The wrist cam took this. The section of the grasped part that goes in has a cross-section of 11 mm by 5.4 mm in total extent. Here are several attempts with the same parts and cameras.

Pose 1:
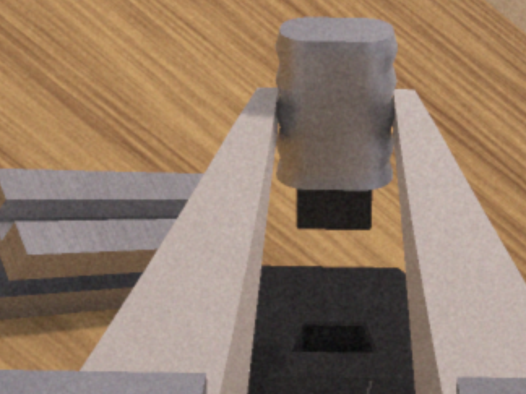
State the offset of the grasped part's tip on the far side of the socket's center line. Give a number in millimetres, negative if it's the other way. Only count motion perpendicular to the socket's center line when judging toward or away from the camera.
0.1
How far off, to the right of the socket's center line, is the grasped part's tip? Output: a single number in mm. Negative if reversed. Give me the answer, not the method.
-0.1
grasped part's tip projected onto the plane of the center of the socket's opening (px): [332, 336]
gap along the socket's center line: 20.6 mm

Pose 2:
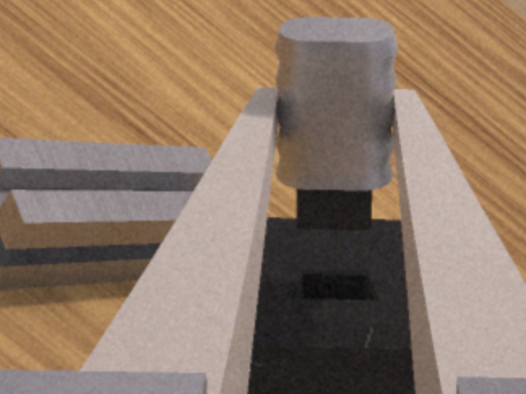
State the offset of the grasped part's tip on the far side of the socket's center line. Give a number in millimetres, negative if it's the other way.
0.0
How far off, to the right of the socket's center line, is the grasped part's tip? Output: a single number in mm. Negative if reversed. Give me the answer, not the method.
0.0
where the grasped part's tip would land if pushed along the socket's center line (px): [333, 284]
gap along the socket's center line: 11.1 mm

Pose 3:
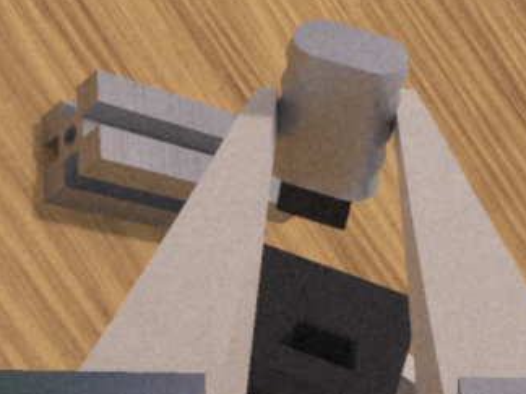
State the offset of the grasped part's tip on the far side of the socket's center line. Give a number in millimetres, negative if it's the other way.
0.8
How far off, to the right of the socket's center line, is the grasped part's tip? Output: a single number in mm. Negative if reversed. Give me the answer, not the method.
-6.6
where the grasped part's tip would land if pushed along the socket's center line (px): [282, 326]
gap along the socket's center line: 23.1 mm

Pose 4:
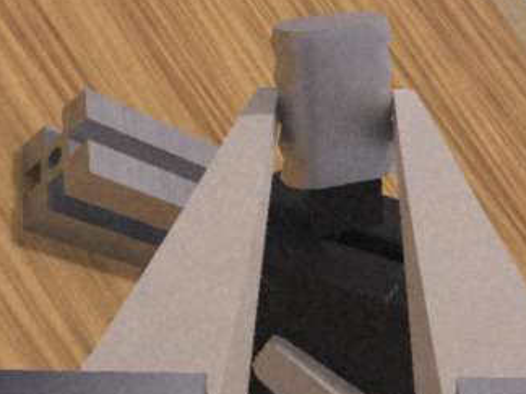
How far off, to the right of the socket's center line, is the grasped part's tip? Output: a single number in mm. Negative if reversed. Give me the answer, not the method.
-4.6
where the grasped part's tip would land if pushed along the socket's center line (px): [339, 233]
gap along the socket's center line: 1.6 mm
